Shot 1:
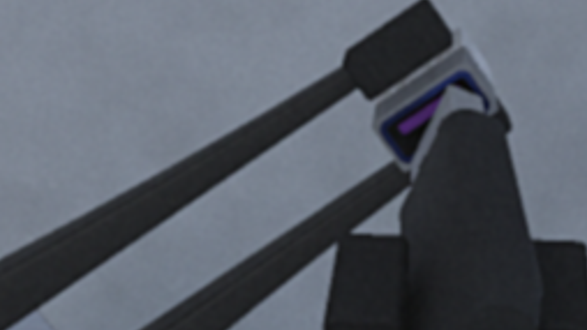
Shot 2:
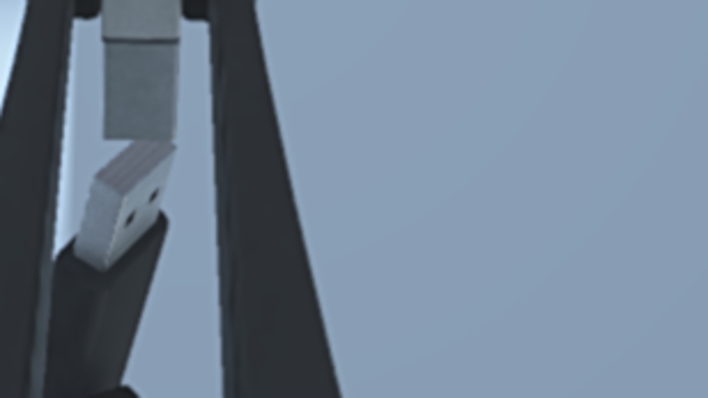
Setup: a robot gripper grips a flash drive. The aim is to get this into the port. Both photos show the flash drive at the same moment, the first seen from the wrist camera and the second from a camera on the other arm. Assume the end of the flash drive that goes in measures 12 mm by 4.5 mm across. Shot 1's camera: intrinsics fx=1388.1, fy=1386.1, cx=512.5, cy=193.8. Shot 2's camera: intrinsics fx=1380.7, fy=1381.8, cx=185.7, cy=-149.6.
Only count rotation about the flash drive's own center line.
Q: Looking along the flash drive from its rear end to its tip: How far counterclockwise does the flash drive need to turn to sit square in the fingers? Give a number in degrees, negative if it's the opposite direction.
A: 23

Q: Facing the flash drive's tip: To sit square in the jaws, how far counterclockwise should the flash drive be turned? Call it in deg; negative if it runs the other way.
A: -23

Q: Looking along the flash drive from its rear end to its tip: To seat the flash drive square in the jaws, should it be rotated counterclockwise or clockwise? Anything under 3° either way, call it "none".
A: Counterclockwise
